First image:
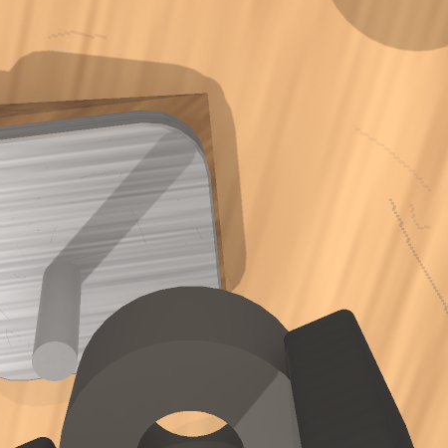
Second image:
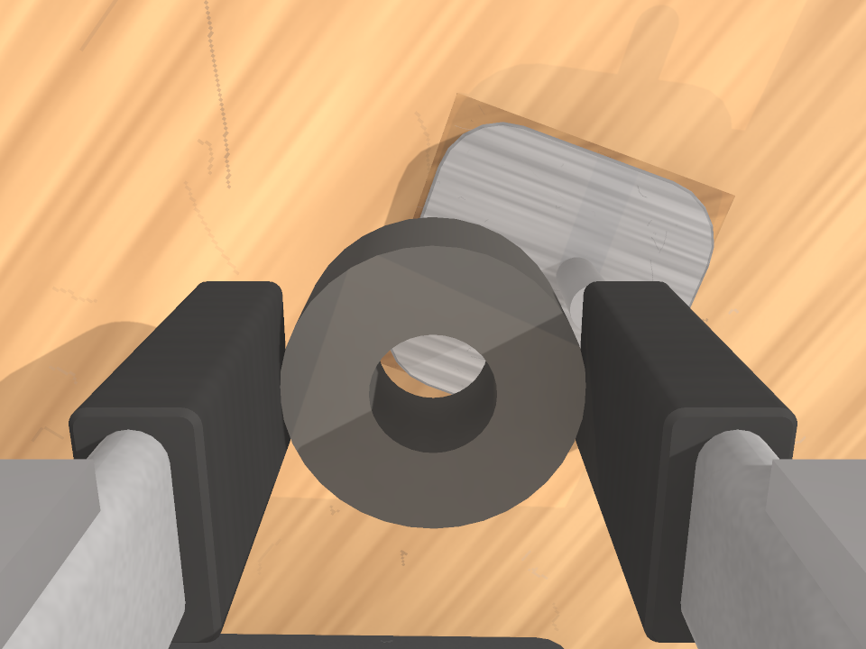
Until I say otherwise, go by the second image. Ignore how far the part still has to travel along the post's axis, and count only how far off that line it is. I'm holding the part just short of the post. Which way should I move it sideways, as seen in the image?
Right.
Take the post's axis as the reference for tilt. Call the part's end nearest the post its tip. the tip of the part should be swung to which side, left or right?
right
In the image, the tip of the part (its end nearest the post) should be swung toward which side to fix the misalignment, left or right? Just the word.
right
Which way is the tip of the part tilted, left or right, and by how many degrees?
Left, 4 degrees
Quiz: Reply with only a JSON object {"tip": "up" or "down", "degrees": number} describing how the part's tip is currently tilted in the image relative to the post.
{"tip": "up", "degrees": 6}
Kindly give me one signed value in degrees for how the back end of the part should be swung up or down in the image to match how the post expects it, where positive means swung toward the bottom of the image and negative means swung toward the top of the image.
-6°
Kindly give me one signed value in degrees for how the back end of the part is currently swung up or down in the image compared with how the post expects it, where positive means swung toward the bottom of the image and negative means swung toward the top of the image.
+6°
